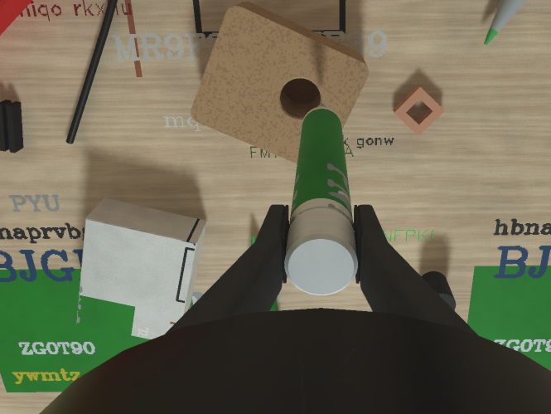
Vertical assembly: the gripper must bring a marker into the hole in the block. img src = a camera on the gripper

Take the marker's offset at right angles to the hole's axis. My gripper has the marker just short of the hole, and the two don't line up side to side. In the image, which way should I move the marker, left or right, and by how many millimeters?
Left, 11.6 mm

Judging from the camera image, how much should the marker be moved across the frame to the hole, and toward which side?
11.6 mm toward the left

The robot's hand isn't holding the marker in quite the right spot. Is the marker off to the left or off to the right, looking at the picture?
It's off to the right.

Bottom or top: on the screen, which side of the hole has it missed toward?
bottom
